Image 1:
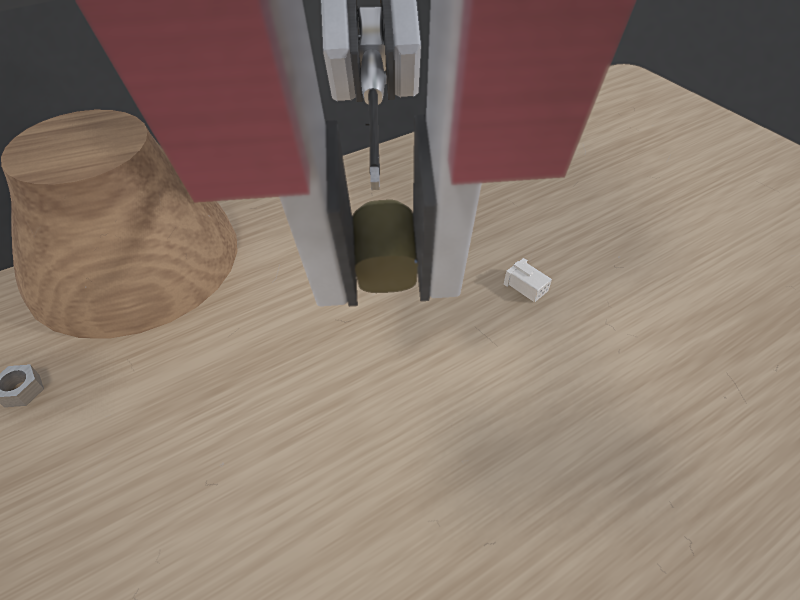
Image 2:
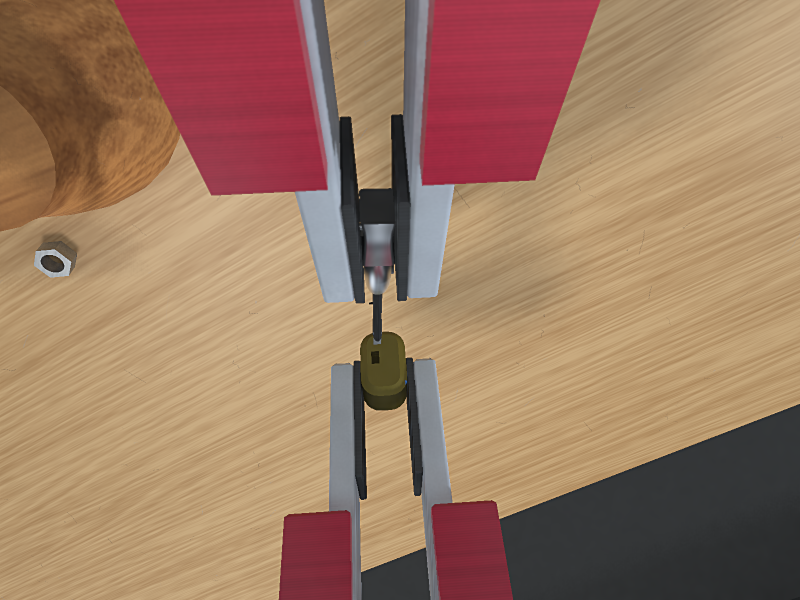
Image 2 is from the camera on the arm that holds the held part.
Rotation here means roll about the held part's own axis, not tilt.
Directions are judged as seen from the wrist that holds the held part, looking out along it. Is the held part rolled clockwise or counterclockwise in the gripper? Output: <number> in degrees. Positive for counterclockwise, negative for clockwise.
0
